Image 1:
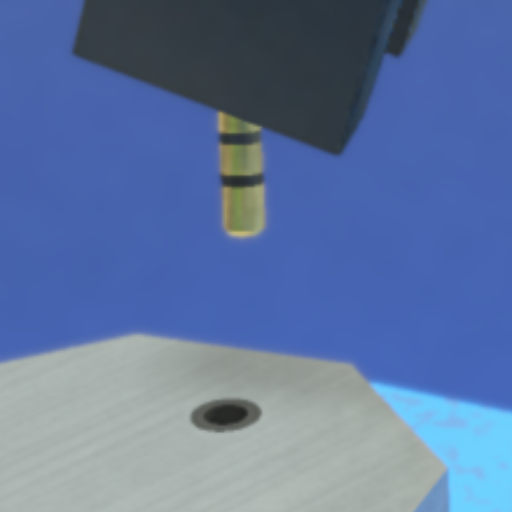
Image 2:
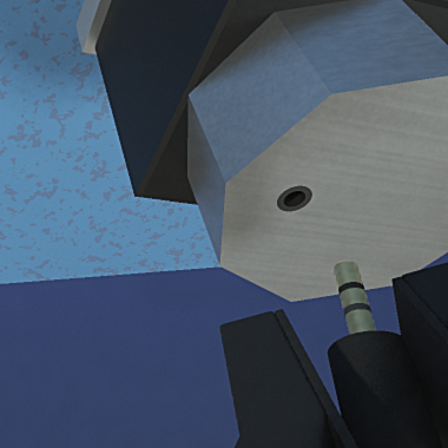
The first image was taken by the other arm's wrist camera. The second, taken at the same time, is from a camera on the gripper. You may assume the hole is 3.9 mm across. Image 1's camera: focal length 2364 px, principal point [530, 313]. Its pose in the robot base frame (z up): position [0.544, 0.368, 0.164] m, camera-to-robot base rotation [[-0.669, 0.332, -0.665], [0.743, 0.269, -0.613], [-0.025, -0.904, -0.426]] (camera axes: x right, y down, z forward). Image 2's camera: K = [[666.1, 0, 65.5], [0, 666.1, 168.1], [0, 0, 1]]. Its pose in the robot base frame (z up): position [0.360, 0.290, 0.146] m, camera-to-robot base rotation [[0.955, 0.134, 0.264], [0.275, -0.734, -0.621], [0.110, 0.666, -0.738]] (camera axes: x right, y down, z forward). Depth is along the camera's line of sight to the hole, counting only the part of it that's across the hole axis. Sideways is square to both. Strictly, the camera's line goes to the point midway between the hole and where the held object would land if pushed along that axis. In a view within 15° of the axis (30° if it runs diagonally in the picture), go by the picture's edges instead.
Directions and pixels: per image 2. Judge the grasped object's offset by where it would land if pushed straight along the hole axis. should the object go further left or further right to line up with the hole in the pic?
further left
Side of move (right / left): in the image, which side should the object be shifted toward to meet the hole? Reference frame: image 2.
Left
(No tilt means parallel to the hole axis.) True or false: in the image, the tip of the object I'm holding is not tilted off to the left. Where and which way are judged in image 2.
True
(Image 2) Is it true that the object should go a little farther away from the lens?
Yes
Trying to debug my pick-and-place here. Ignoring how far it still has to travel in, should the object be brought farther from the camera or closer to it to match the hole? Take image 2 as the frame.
Farther
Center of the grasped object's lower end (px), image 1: [244, 233]
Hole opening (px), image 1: [225, 415]
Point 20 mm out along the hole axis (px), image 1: [206, 201]
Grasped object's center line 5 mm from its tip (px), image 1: [241, 174]
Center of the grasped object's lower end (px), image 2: [344, 264]
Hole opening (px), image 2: [294, 198]
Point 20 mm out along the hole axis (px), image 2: [342, 291]
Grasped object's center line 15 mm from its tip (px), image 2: [369, 357]
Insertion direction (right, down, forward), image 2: [-0.11, -0.67, 0.74]
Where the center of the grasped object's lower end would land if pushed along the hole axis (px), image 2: [300, 183]
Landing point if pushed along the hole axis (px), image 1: [260, 424]
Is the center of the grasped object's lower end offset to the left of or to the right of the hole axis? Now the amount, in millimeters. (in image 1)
Right, 2.9 mm
